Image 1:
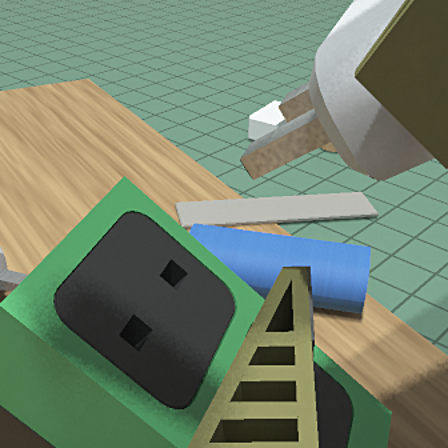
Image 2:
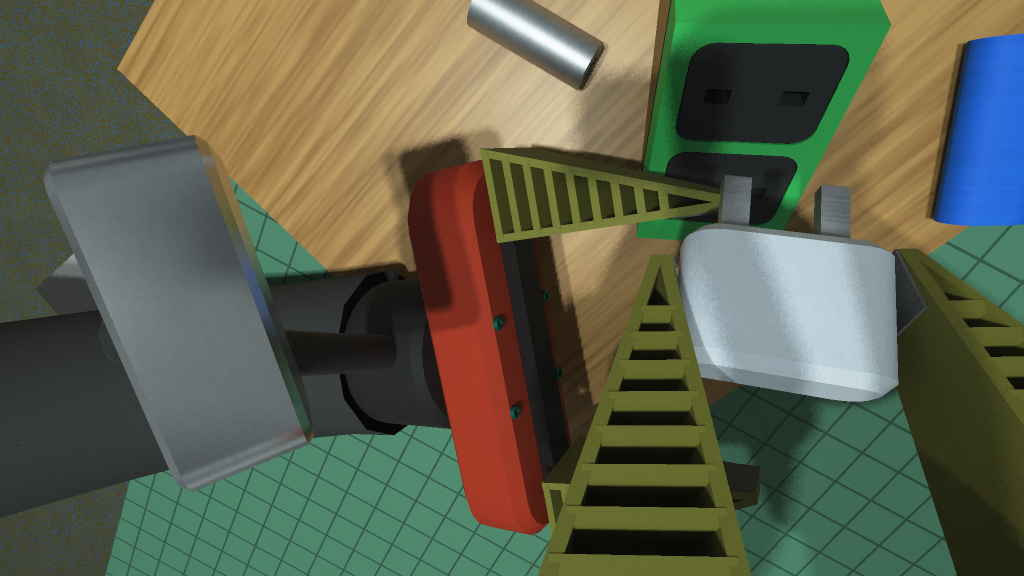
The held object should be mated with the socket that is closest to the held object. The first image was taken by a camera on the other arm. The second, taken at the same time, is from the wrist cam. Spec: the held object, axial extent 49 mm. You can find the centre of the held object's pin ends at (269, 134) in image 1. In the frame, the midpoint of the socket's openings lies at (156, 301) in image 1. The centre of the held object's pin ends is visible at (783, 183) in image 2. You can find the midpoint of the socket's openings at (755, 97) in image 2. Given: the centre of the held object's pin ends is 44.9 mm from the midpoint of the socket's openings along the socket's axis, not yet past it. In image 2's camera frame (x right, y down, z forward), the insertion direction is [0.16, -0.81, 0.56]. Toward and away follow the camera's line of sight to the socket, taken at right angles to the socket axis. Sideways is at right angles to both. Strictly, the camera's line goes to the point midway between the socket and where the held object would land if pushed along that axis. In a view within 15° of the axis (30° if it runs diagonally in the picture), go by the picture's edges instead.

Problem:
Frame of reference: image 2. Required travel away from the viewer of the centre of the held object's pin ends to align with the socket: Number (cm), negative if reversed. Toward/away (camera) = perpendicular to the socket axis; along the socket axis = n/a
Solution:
+0.64
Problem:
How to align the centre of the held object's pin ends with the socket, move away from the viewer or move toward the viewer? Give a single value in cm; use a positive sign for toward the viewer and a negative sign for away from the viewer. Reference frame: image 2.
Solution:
-0.64
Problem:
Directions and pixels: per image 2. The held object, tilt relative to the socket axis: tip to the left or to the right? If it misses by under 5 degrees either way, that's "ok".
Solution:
Right
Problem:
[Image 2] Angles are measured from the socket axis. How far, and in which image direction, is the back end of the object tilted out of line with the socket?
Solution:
10° to the left
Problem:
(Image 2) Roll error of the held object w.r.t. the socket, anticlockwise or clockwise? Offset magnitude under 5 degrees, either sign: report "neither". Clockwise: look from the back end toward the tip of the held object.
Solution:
neither
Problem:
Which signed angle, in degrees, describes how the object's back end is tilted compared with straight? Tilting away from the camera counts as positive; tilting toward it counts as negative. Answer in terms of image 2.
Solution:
+13°
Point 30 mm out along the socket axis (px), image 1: (245, 216)
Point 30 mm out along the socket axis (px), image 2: (765, 164)
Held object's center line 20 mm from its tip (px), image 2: (780, 258)
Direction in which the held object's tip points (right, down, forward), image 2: [0.20, -0.93, 0.30]
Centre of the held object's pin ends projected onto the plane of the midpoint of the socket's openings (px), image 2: (763, 76)
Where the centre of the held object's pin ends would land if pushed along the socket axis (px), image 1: (130, 278)
